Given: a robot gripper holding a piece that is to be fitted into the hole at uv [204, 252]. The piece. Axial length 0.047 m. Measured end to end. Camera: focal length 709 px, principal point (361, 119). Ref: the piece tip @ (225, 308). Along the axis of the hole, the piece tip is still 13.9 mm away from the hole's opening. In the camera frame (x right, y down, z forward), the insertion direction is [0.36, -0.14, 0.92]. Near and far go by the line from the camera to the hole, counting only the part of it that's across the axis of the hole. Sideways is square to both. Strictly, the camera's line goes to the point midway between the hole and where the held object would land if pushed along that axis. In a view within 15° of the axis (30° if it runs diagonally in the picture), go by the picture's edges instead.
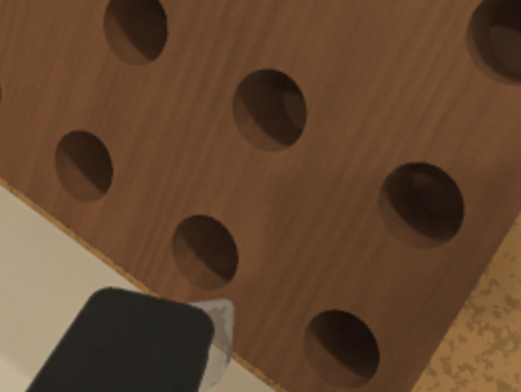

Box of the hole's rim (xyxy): [171, 214, 238, 290]
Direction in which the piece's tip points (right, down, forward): [0.25, -0.21, 0.94]
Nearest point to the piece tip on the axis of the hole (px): (161, 276)
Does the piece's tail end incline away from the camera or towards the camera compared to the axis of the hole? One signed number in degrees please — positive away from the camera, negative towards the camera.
-3
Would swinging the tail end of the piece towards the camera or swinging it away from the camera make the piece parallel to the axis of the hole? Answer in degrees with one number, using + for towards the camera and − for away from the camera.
-3
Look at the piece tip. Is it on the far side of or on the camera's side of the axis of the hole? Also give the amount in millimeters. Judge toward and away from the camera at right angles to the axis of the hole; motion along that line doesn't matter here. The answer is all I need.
Camera's side, 8.7 mm
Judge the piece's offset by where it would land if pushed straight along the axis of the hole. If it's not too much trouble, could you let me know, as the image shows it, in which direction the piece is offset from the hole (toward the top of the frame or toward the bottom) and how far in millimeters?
Toward the bottom of the frame, 10.8 mm
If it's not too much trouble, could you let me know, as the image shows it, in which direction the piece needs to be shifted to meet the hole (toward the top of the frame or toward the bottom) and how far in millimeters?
Toward the top of the frame, 10.8 mm
